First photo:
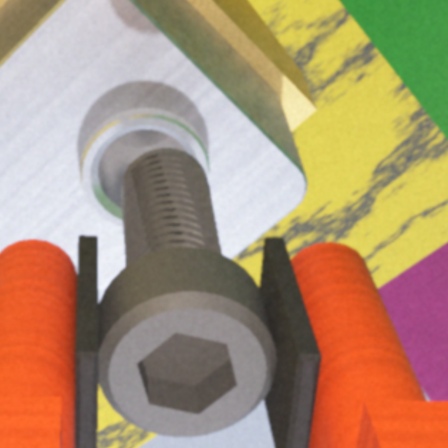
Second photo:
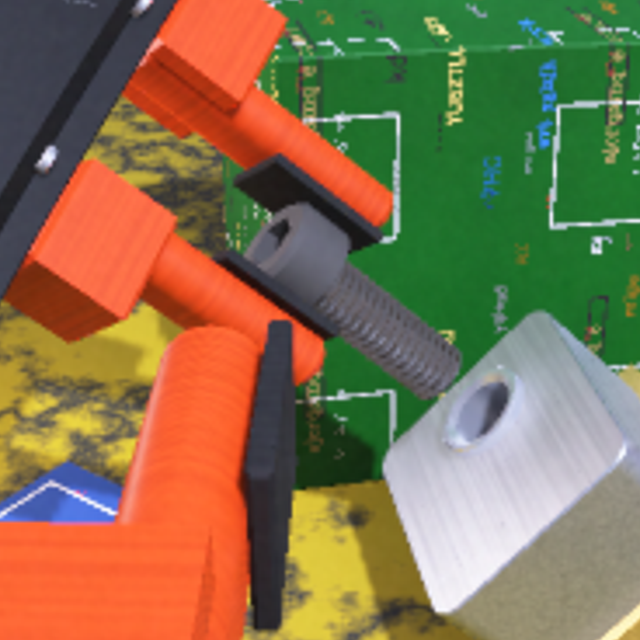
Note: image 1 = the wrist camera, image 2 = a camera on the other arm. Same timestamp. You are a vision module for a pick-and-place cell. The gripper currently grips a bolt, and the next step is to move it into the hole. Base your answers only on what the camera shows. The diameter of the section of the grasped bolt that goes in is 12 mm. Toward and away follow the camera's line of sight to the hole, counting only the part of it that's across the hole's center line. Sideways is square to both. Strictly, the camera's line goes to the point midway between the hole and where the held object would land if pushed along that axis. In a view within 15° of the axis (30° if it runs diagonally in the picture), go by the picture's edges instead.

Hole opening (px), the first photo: (144, 175)
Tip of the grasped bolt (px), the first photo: (164, 186)
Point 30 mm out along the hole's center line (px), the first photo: (154, 290)
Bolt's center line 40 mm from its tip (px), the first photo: (185, 358)
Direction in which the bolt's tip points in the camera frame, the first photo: [0.00, -0.56, 0.83]
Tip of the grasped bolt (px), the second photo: (440, 374)
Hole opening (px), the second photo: (478, 408)
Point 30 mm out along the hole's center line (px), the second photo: (366, 318)
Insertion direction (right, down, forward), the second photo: [0.69, 0.51, 0.51]
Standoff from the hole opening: 8.9 mm
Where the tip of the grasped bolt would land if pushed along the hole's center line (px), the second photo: (471, 399)
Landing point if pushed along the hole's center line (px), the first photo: (161, 156)
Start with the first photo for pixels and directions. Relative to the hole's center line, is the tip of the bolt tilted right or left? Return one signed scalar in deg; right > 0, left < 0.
0
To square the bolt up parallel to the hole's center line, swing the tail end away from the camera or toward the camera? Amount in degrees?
Away, 1°
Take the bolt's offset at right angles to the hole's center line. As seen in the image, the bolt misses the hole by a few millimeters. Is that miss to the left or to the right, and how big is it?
To the right, 2.6 mm
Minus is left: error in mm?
2.6 mm
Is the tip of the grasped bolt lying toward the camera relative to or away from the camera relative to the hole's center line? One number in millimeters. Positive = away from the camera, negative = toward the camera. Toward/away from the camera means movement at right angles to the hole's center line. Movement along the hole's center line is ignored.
-2.7
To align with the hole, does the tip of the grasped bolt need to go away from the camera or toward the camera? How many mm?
Away, 2.7 mm
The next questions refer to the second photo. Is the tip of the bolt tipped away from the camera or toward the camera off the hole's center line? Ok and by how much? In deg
Toward, 1°
